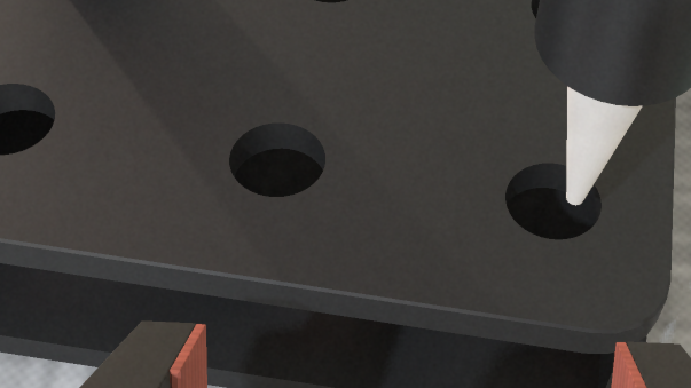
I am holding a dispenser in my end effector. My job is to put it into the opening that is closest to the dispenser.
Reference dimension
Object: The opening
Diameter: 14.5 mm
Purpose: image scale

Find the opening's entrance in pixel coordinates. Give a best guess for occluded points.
x=553, y=200

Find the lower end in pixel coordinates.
x=574, y=198

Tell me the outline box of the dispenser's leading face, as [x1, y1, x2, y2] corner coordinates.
[566, 191, 583, 205]

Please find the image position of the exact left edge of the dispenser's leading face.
x=566, y=196

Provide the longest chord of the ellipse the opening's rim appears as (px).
97

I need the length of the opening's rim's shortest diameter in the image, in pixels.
75

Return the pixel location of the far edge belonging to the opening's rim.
x=563, y=164

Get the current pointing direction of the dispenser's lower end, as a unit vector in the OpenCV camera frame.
[-0.06, 0.52, 0.85]

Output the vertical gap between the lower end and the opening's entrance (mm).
14.1

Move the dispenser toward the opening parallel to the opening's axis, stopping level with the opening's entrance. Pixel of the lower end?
x=558, y=258

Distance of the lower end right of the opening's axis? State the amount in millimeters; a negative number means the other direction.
+2.8

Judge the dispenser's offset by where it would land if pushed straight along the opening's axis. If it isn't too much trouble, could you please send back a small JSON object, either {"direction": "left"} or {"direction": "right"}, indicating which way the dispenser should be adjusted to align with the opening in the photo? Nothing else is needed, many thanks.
{"direction": "left"}

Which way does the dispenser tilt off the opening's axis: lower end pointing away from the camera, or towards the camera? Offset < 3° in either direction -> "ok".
ok

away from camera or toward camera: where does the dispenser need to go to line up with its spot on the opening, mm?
away from camera, 10.1 mm

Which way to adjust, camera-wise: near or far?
Far.

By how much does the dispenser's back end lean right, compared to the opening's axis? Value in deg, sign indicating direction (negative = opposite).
0
